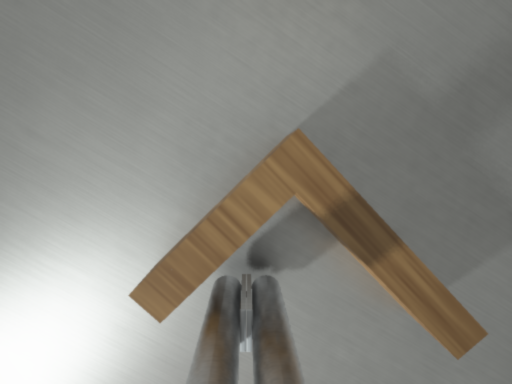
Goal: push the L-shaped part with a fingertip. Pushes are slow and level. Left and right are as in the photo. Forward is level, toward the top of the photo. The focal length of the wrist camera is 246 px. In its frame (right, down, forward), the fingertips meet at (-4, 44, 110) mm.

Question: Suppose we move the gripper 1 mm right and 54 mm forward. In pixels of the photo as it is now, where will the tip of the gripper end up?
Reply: (249, 170)

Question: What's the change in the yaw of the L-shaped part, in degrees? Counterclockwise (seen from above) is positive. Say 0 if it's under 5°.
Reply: -32
